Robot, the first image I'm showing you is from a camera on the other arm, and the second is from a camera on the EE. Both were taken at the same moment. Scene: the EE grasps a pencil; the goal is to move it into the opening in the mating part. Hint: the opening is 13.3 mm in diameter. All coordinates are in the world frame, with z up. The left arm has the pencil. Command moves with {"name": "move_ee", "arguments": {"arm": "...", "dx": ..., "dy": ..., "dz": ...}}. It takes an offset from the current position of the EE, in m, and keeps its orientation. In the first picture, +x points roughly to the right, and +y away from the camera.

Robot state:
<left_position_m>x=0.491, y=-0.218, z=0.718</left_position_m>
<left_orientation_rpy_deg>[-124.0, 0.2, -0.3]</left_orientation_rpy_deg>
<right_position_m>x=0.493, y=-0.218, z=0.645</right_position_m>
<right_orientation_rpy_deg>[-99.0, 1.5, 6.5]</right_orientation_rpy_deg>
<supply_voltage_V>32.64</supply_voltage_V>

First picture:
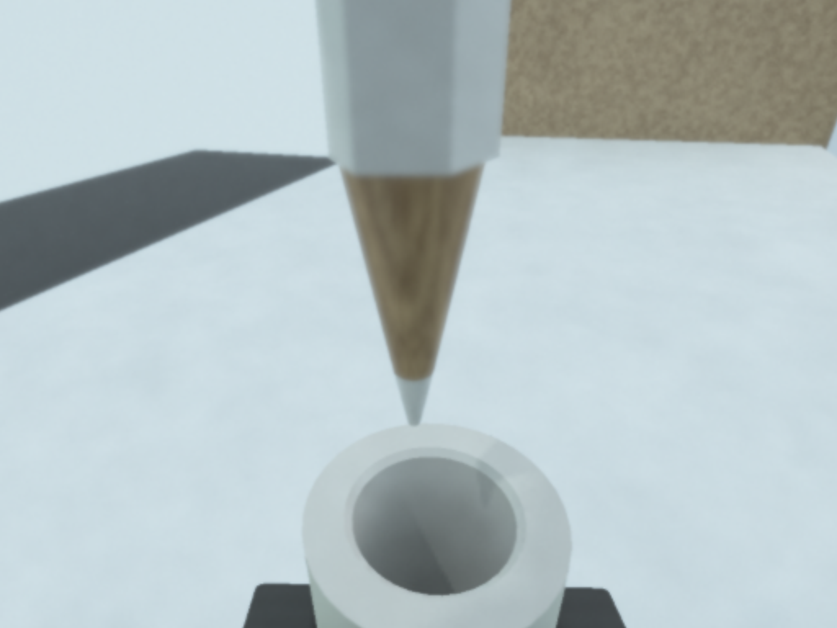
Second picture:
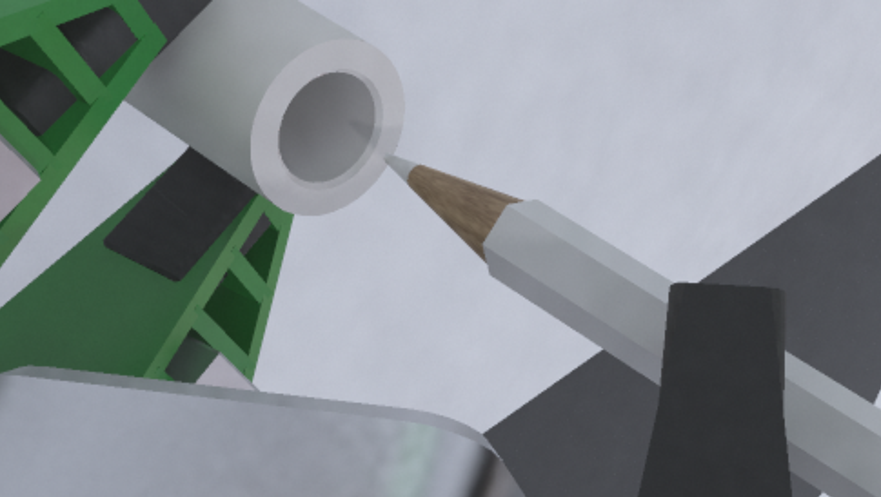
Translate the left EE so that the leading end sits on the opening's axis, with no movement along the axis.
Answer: {"name": "move_ee", "arguments": {"arm": "left", "dx": 0.002, "dy": 0.000, "dz": 0.000}}
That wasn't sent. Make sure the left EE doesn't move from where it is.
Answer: {"name": "move_ee", "arguments": {"arm": "left", "dx": 0.000, "dy": 0.000, "dz": 0.000}}
